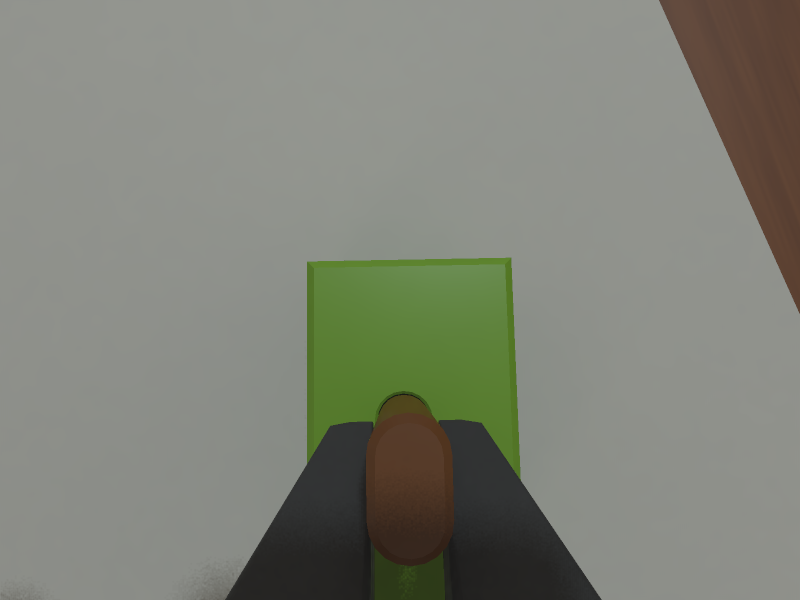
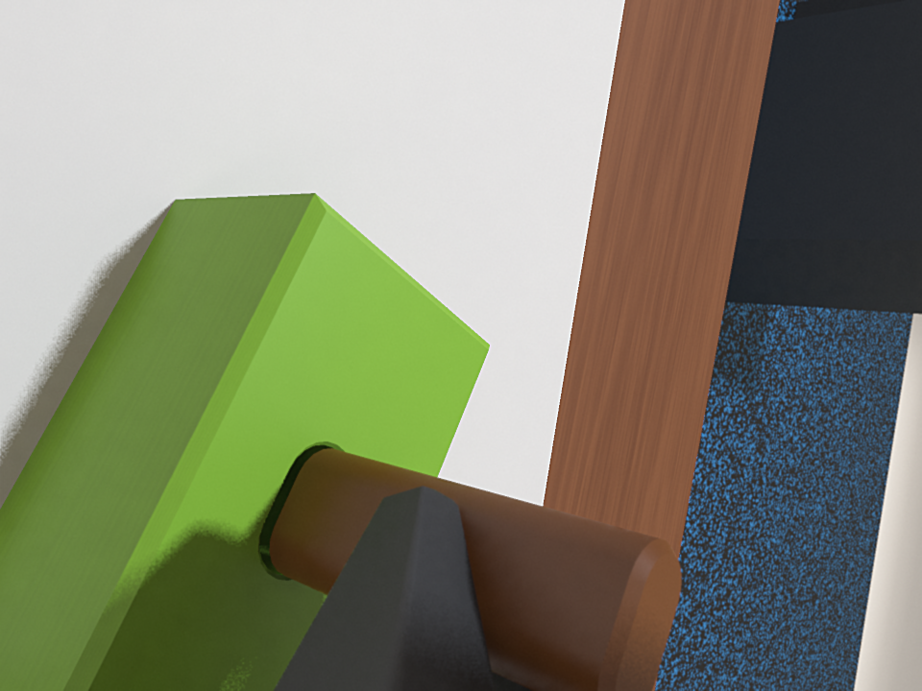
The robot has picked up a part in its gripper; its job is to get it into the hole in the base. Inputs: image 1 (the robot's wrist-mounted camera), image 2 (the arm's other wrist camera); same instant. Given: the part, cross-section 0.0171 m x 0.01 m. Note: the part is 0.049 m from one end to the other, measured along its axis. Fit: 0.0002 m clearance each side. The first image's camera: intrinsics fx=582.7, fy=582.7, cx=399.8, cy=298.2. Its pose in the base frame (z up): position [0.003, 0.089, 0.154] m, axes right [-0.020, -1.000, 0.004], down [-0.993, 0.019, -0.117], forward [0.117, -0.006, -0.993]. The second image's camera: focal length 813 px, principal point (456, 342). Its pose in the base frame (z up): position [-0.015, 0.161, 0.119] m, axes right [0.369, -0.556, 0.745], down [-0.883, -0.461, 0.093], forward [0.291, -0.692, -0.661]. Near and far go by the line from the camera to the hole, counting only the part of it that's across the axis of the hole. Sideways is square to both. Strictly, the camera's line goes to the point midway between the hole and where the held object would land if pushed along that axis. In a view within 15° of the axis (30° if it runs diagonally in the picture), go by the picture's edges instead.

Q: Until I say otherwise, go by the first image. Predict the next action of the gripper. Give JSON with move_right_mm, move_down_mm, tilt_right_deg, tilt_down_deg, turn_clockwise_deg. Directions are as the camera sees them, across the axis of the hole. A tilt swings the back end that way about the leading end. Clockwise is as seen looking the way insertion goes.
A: {"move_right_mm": 0.0, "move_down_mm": 0.0, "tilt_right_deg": 0, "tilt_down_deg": 0, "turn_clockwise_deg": 0}
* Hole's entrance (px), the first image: (404, 438)
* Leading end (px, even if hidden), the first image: (404, 438)
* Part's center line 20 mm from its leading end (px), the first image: (405, 453)
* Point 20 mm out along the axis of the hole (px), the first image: (405, 453)
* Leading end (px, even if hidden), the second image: (308, 510)
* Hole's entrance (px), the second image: (307, 510)
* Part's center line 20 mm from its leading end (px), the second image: (418, 550)
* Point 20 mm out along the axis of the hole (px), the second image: (416, 550)
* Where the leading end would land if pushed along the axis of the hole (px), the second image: (307, 510)
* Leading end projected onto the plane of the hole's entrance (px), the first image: (404, 438)
